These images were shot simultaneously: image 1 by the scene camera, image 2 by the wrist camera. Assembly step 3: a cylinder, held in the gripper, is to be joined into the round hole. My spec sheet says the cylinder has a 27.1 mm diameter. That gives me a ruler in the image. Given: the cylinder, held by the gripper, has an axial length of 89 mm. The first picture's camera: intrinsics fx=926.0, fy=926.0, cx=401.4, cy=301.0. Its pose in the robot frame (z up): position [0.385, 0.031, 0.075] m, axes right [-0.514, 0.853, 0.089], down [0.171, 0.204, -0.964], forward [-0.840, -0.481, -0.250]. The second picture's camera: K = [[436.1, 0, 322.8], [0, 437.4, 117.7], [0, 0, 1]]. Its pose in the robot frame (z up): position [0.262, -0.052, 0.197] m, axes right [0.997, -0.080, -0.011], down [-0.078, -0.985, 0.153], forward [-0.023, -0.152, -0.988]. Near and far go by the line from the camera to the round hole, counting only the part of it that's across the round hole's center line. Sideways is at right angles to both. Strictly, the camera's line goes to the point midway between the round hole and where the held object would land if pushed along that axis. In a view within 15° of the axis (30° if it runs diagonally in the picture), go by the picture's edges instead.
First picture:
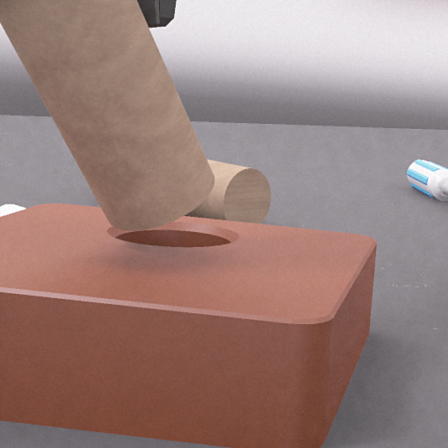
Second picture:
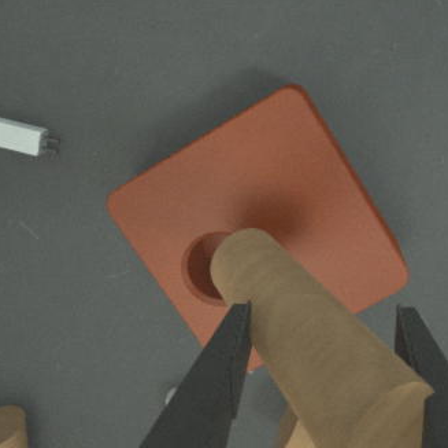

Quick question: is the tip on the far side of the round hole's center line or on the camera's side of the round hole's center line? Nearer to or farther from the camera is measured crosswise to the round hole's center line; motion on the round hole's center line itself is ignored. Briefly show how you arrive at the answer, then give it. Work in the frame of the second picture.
The second picture: tip at [245, 262], round hole at [220, 269]
The first picture: tip at [161, 196], round hole at [174, 233]
Let g be the gap along the axis, d the offset away from the second picture's camera, and s the offset to the right in the second picture
s ≈ 7.7 mm
In the second picture it looks -6.2 mm out along the axis: 0.51 g + 0.86 d - 0.03 s = -6.2
In the first picture it looks 8.6 mm out along the axis: 0.98 g + 0.19 d - 0.06 s = 8.6
Solving: g = 12.0 mm, d = -14.0 mm
=> camera's side

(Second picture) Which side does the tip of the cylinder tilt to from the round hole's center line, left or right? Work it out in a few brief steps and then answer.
Tip at [245, 262]
50 mm back along its center line: [306, 336]
If it were straight, that would be at [210, 349]
The difference has a component of 85.3 px right
At about 3.54 px/mm, that's 85.3 / 3.54 = 24.1 mm
Its rear end leans asin(24.1 / 50) = 29° that way, so its tip points left
=> left

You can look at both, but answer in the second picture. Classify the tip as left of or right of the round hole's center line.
right
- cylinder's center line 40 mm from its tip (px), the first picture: [85, 42]
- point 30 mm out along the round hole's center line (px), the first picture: [177, 116]
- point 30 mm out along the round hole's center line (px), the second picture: [199, 312]
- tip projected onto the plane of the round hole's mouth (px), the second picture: [250, 248]
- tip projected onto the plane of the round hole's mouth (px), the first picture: [160, 245]

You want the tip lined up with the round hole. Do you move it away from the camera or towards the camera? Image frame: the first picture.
away
